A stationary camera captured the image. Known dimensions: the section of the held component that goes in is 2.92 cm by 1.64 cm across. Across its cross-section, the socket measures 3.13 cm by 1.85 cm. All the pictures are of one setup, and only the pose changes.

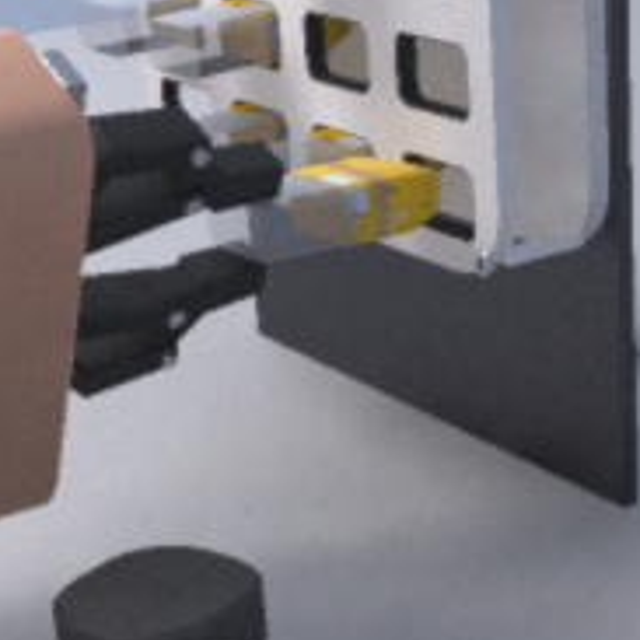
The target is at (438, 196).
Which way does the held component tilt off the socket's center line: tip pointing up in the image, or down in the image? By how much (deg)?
Down, 2.2°

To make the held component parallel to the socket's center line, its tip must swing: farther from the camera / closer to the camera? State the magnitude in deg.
Farther, 2.1°
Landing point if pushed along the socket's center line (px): (425, 185)

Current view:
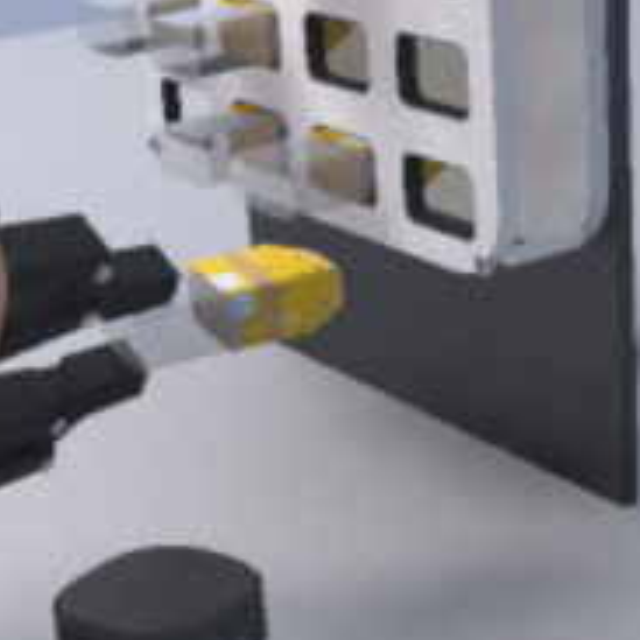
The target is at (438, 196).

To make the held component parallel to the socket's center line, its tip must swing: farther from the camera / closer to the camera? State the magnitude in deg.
Farther, 9.1°
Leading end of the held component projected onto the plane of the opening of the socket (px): (468, 239)
